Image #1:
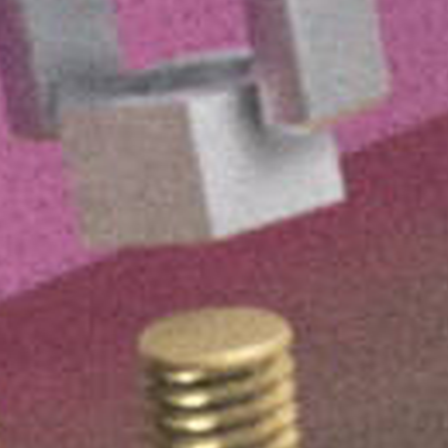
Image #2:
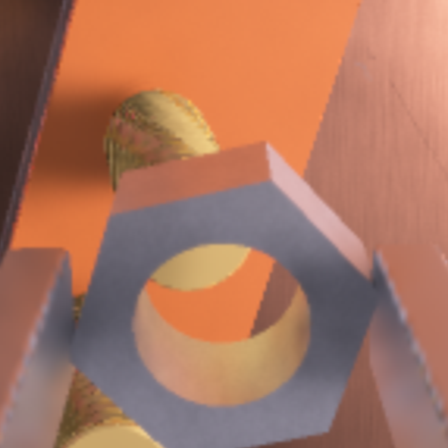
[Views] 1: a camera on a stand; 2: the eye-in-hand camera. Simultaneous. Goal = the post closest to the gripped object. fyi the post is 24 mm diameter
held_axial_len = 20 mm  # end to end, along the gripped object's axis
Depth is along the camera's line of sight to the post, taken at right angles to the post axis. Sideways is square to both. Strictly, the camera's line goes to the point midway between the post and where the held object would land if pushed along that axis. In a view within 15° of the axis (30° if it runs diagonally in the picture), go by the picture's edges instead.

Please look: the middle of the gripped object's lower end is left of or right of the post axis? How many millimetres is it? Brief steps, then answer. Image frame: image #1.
Leading end at [213, 209], post at [212, 331]
Gap along the axis ≈ 19.6 mm
Pushed straight on, it lands at [224, 334]
Its miss has a component of 11.3 px right
Scale that way ≈ 6.67 px/mm
Offset = 11.3 / 6.67 = 1.7 mm
Answer: right, 1.7 mm
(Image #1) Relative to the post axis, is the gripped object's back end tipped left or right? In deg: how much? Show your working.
Leading end at [213, 209]
20 mm back along its center line: [188, 79]
If it were straight, that would be at [203, 79]
The difference has a component of 15.0 px left
At about 6.83 px/mm, that's 15.0 / 6.83 = 2.2 mm
Its back end leans asin(2.2 / 20) = 6° that way, so its leading end points right
Answer: left, 6°
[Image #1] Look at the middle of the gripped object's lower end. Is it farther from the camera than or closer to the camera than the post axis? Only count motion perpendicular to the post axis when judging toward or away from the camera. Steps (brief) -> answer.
Image #1: leading end at [213, 209], post at [212, 331]
Image #2: leading end at [221, 271], post at [190, 230]
Let g be the gap along the axis, d the offset away from image #1's camera, and s the offset to the right in image #1
s ≈ 1.7 mm
In image #1 it looks 17.9 mm out along the axis: 0.94 g + 0.33 d = 17.9
In image #2 it looks 7.7 mm out along the axis: 0.35 g - 0.85 d - 0.38 s = 7.7
Solving: g = 19.6 mm, d = -1.7 mm
Answer: closer
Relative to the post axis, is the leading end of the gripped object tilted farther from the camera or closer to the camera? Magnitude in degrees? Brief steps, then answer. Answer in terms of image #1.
If it were straight, the gripped object would be seen about 73° from end-on
It's seen about 79° from end-on
Its back end leans 79 - 73 = 6° farther from the camera, so its leading end points closer to the camera
Answer: closer, 6°
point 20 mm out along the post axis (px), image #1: [202, 204]
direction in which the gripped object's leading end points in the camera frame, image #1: [0.18, 0.97, 0.19]
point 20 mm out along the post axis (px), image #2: [206, 273]
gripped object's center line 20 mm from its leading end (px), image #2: [222, 325]
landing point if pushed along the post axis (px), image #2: [204, 230]
